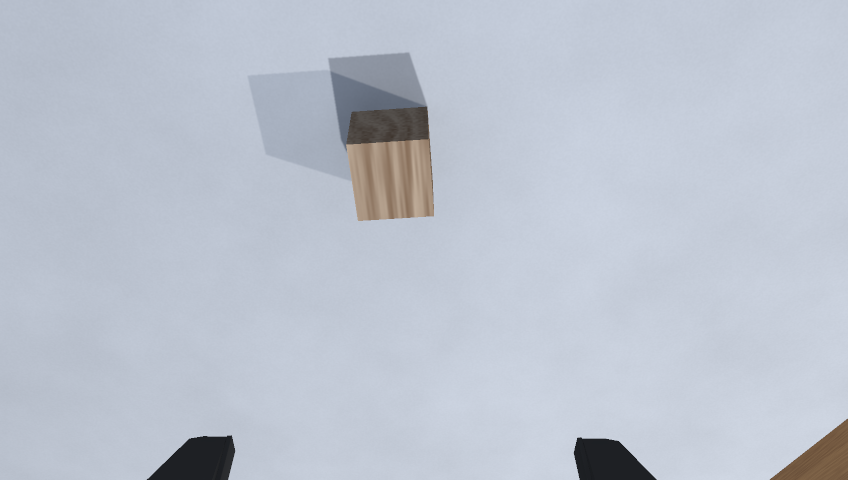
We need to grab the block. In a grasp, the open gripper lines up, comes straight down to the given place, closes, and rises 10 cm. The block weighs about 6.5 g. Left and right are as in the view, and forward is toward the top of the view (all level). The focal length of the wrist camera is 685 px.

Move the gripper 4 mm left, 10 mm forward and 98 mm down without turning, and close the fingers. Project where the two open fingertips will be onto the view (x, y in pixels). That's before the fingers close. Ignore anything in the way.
[288, 133] and [502, 136]

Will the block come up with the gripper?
Yes.
